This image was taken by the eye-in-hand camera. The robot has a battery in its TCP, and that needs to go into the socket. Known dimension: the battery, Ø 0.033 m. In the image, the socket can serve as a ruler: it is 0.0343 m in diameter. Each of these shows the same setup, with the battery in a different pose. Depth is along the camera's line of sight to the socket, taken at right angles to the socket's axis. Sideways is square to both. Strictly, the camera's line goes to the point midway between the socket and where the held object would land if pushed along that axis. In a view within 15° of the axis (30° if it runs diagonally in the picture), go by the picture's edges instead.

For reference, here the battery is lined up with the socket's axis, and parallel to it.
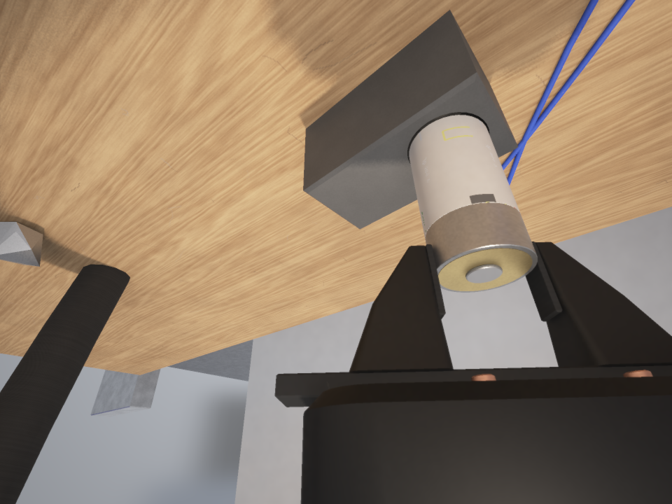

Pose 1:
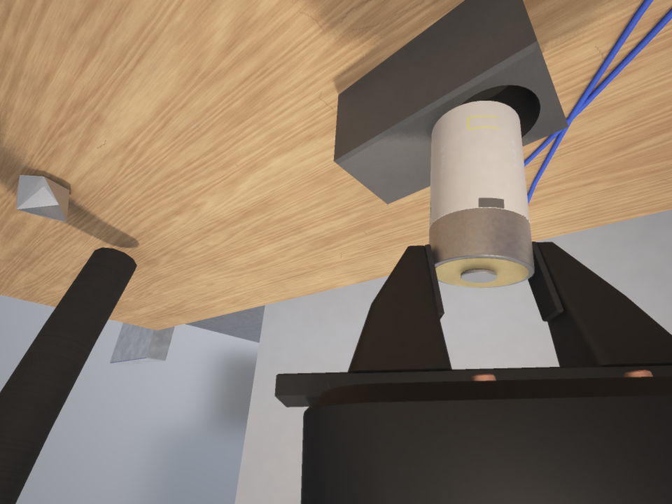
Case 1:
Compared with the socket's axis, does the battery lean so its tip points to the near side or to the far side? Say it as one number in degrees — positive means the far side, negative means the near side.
-3
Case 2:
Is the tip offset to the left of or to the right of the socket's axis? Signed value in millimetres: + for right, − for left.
-7.1

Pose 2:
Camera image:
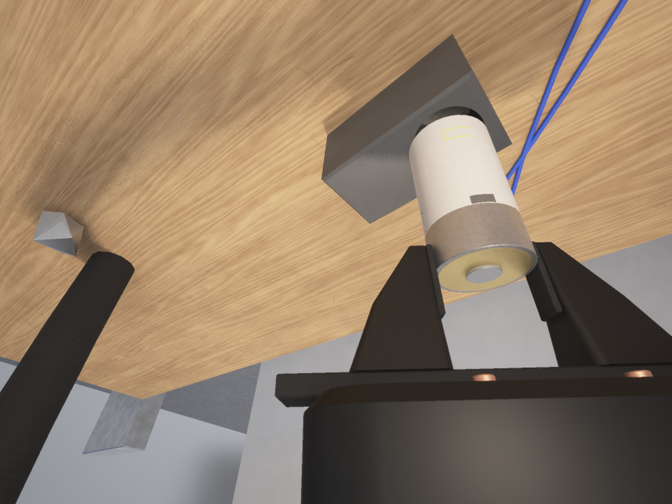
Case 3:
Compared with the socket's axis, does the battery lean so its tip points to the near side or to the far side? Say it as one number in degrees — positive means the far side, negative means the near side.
-10
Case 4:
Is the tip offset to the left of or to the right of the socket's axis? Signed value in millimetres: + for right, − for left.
-1.5

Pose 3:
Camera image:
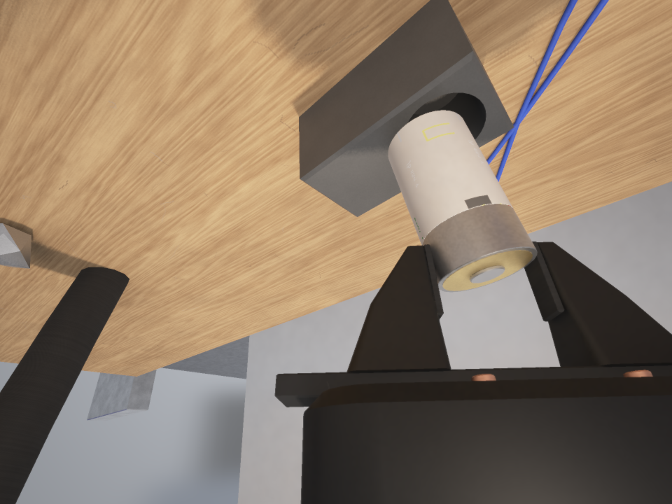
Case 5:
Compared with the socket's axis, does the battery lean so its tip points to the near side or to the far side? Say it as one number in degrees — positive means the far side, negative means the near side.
-7
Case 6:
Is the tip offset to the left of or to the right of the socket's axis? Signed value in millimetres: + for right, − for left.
-8.6

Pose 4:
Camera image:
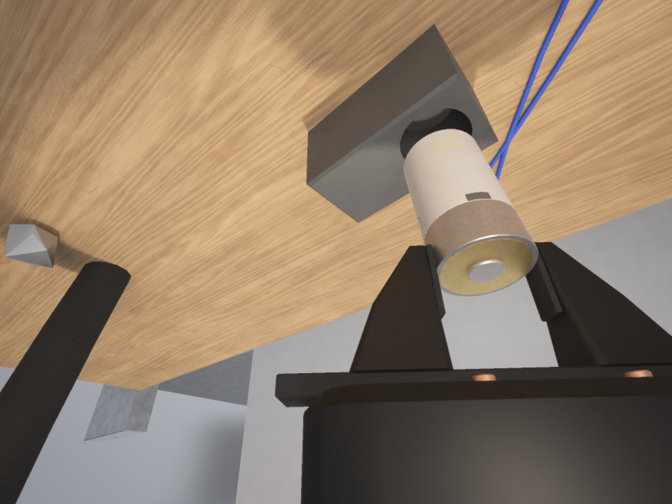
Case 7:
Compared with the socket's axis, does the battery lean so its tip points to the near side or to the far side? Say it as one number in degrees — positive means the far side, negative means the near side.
4
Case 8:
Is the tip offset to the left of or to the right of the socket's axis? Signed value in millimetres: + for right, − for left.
-1.0

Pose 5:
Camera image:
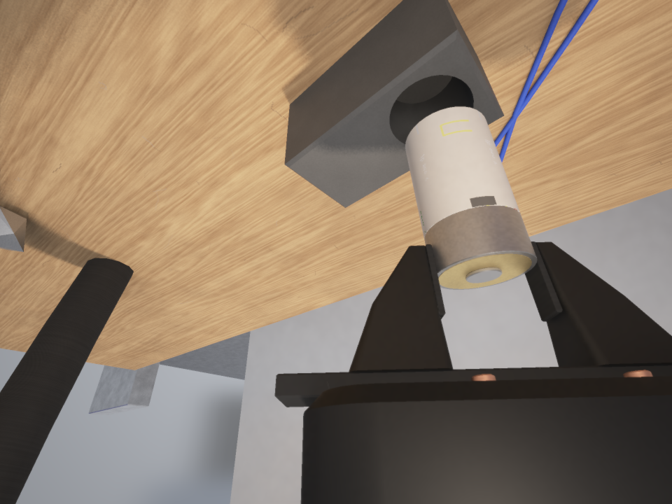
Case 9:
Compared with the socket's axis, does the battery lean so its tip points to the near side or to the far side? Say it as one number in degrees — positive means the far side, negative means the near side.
-6
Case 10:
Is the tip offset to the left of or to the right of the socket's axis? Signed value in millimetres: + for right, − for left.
2.9

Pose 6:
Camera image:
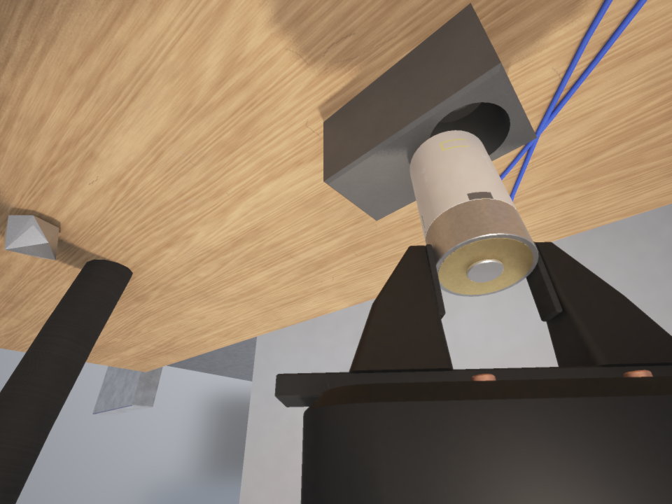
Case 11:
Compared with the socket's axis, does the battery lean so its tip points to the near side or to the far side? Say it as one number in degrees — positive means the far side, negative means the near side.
9
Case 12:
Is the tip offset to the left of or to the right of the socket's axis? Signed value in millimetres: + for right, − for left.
-11.6

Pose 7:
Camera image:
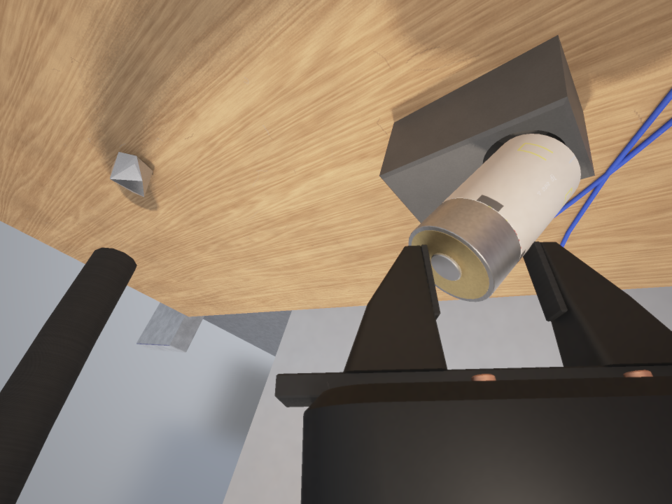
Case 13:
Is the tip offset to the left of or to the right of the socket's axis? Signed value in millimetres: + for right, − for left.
4.0
